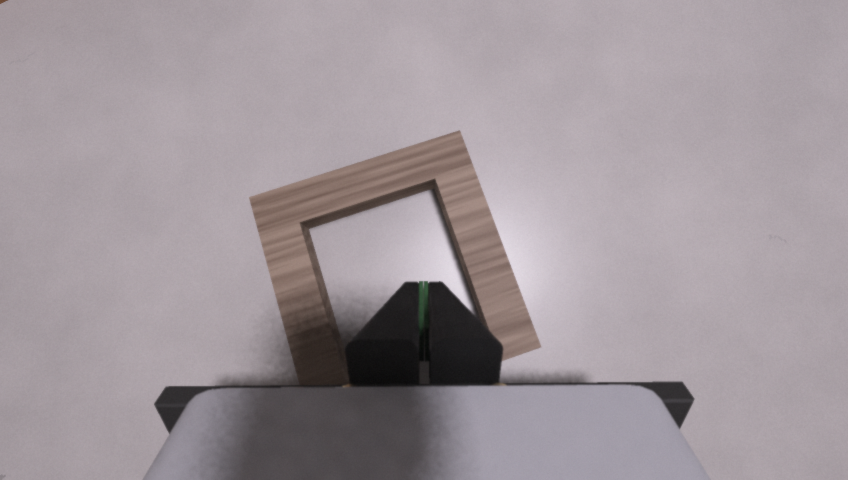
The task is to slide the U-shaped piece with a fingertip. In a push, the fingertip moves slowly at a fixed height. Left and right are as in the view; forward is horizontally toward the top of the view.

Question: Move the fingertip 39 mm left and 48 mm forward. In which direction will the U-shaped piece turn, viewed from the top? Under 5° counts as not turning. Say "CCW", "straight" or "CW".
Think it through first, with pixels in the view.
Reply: The push goes from (423, 296) to (319, 165).
In the view, it goes mostly up.
The center of mass is at (385, 250).
The push's line passes through the center of mass.
Pushing up, through the center of mass, slides it with almost no turn.
Answer: straight
